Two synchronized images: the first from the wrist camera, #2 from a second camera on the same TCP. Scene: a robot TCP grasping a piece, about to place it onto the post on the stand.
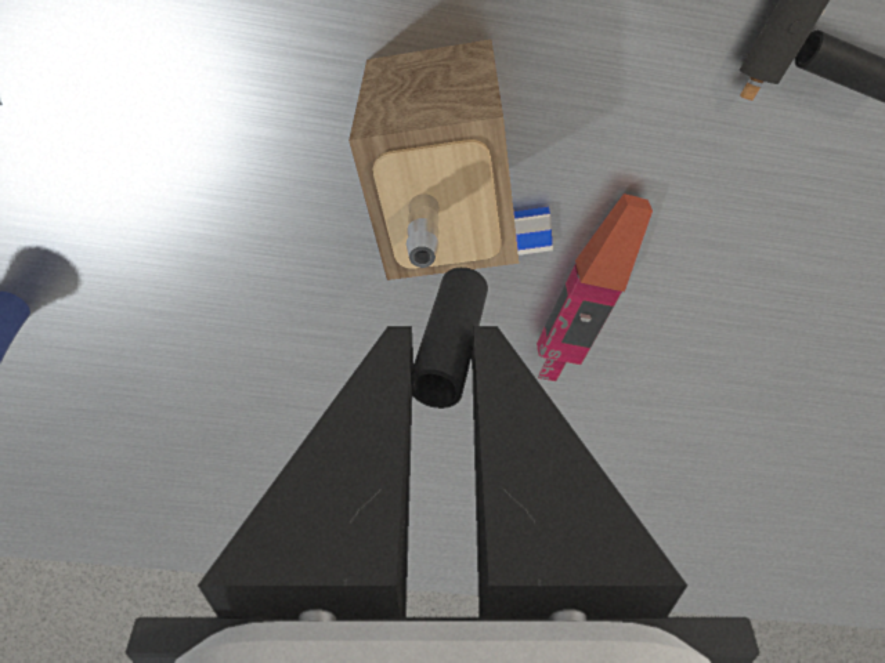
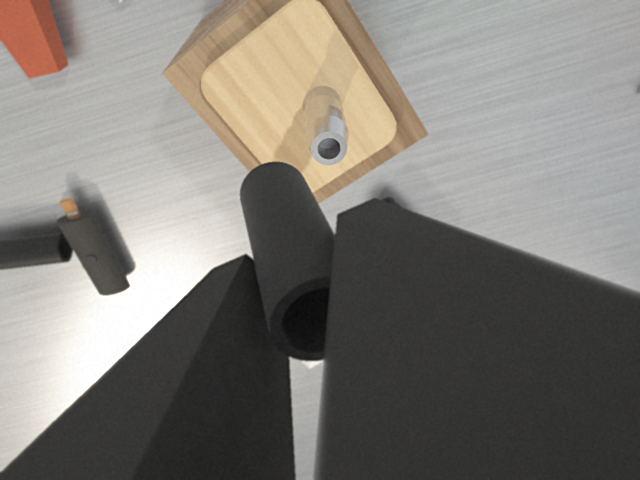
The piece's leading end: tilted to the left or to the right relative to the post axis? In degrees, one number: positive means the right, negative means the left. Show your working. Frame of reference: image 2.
Leading end at [273, 193]
30 mm back along its center line: [310, 292]
If it were straight, that would be at [267, 312]
The difference has a component of 44.5 px to the right
At about 8.18 px/mm, that's 44.5 / 8.18 = 5.4 mm
Its tail end leans asin(5.4 / 30) = 10° that way, so its leading end points to the left
Answer: -10
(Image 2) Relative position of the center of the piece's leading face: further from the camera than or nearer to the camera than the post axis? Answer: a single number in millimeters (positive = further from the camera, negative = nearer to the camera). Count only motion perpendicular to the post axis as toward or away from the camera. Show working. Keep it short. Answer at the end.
Image 2: leading end at [273, 193], post at [329, 148]
Image 1: leading end at [464, 285], post at [422, 257]
Let g be the gap along the axis, d the offset away from image 2's camera, and s the offset to the right in image 2
s ≈ -10.3 mm
In image 2 it looks 5.9 mm out along the axis: 0.42 g + 0.9 d + 0.12 s = 5.9
In image 1 it looks 6.5 mm out along the axis: 0.59 g - 0.75 d - 0.3 s = 6.5
Solving: g = 10.0 mm, d = 3.3 mm
Answer: +3.3
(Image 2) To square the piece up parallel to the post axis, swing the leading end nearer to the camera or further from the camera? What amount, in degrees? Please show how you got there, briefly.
If it were straight, the piece would be seen about 29° from end-on
It's seen about 25° from end-on
Its tail end leans 29 - 25 = 4° nearer to the camera, so its leading end points further from the camera
Answer: nearer, 4 deg
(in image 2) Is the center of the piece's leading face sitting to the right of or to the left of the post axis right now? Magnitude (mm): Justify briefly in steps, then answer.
Leading end at [273, 193], post at [329, 148]
Gap along the axis ≈ 10.1 mm
Pushed straight on, it lands at [275, 167]
Its miss has a component of 54.6 px to the left
Scale that way ≈ 5.3 px/mm
Offset = 54.6 / 5.3 = 10.3 mm
Answer: left, 10.3 mm
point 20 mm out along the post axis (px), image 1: [420, 307]
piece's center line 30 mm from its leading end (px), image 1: [440, 370]
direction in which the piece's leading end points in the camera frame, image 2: [-0.23, -0.48, 0.85]
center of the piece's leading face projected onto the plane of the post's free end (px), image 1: [463, 261]
